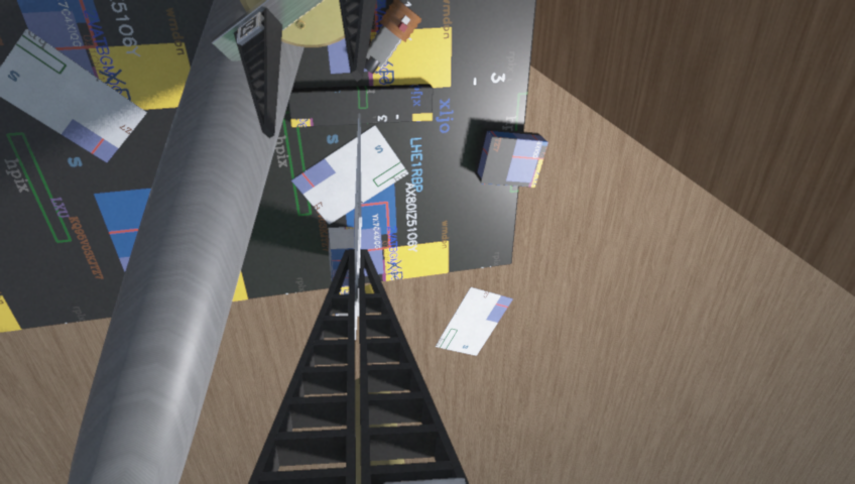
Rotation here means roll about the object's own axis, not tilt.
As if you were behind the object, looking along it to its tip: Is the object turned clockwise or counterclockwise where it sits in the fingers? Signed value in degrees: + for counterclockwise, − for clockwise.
-2.5
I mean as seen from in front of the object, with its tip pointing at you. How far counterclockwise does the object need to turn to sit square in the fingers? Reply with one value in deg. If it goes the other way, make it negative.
-2.5
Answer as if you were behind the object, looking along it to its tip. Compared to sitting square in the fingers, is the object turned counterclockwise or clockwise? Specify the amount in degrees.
2.5 deg clockwise
